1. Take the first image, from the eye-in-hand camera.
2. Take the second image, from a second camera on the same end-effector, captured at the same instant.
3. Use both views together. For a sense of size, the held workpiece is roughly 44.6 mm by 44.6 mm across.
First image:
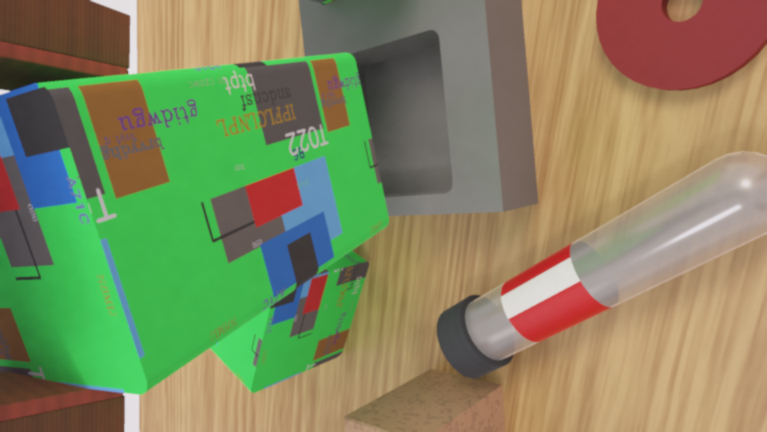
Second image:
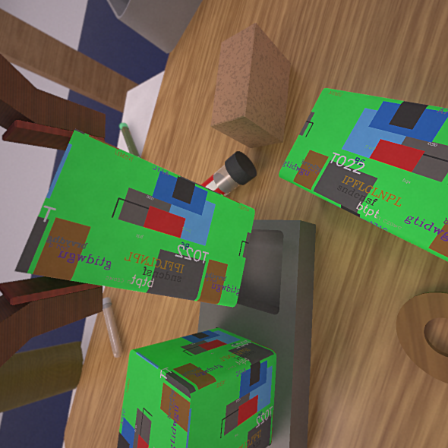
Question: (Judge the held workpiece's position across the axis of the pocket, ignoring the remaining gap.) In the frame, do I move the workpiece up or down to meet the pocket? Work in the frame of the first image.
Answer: up
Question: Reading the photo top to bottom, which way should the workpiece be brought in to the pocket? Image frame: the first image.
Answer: Toward the top
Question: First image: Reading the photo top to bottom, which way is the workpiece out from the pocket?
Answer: Toward the bottom
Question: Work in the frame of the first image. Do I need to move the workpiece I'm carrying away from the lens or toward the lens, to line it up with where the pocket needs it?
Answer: I need to move it toward the lens.
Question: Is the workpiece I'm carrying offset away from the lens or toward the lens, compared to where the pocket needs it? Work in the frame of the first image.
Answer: It's offset away from the lens.
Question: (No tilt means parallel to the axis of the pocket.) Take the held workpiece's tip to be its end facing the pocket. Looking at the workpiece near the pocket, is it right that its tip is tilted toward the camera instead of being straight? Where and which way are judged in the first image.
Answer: No
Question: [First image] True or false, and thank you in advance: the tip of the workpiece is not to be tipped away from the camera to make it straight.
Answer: True
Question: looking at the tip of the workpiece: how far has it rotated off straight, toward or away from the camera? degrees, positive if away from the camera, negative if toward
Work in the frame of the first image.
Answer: +13°
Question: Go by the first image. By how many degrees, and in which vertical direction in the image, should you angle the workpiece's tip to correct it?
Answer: 9° down
